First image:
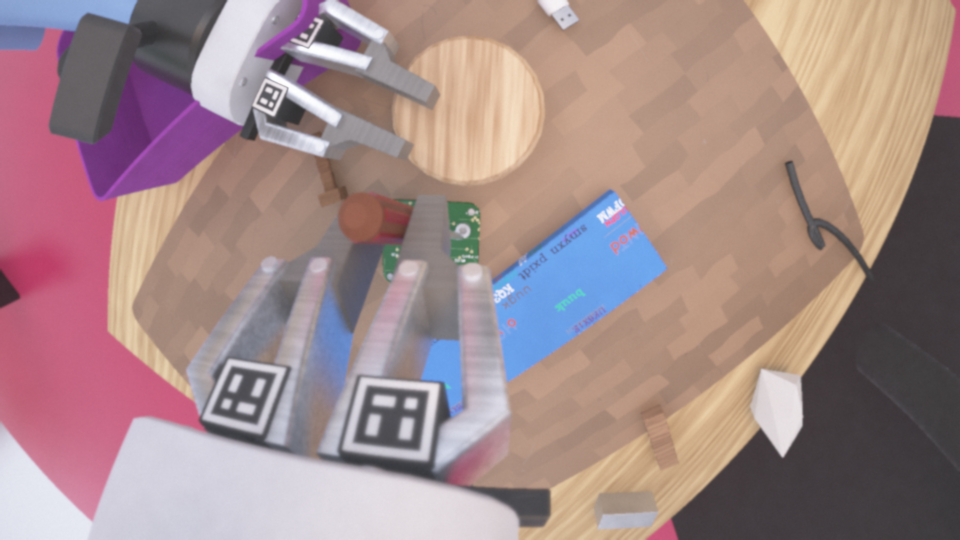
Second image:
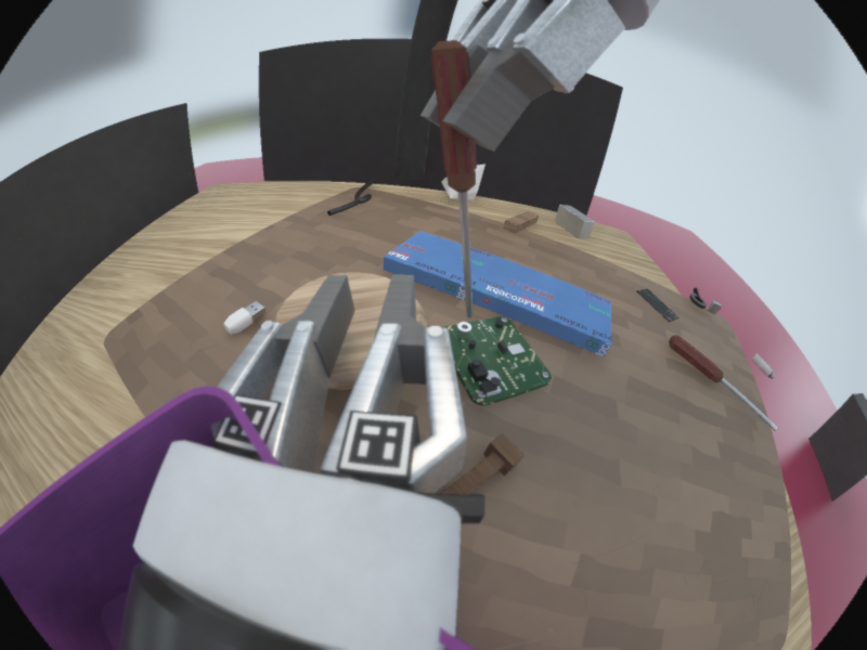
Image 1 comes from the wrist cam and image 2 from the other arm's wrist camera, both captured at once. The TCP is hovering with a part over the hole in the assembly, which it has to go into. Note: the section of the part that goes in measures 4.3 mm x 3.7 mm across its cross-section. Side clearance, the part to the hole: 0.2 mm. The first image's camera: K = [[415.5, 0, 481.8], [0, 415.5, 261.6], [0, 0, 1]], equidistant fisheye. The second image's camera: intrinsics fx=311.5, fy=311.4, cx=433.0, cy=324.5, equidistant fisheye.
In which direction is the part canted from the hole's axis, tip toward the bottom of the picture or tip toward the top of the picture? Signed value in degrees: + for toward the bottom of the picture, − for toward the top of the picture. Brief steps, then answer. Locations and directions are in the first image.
Tip at (460, 236)
50 mm back along its center line: (442, 233)
If it were straight, that would be at (448, 261)
The difference has a component of 27.2 px toward the top of the picture
At about 2.06 px/mm, that's 27.2 / 2.06 = 13.2 mm
Its tail end leans asin(13.2 / 50) = 15° that way, so its tip points toward the bottom of the picture
Answer: +15
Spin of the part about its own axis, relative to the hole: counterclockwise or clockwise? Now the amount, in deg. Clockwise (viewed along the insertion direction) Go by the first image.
Can't tell exactly from this view: probably between 6° clockwise and 28° counterclockwise. I'd look again from closer, or from another side.
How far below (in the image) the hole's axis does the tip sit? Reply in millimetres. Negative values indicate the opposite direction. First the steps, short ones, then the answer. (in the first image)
Tip at (460, 236), hole at (462, 230)
Gap along the axis ≈ 8.8 mm
Pushed straight in, it lands at (462, 233)
Its miss has a component of 2.5 px toward the bottom of the picture
Scale that way ≈ 1.61 px/mm
Offset = 2.5 / 1.61 = 1.6 mm
Answer: +1.6
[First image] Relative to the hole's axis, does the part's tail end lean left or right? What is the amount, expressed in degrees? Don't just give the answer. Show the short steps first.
Tip at (460, 236)
50 mm back along its center line: (442, 233)
If it were straight, that would be at (448, 261)
The difference has a component of 5.7 px left
At about 2.1 px/mm, that's 5.7 / 2.1 = 2.7 mm
Its tail end leans asin(2.7 / 50) = 3° that way, so its tip points right
Answer: Left, 3°
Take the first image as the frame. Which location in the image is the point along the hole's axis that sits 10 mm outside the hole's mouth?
(460, 234)
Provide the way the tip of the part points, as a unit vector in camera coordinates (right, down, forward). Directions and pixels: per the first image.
[0.12, -0.03, 0.99]
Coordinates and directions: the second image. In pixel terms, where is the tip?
(469, 315)
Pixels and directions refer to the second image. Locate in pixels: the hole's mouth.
(464, 326)
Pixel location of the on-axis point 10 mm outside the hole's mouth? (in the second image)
(467, 314)
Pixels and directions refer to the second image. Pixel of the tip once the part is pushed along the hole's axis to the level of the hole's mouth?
(466, 326)
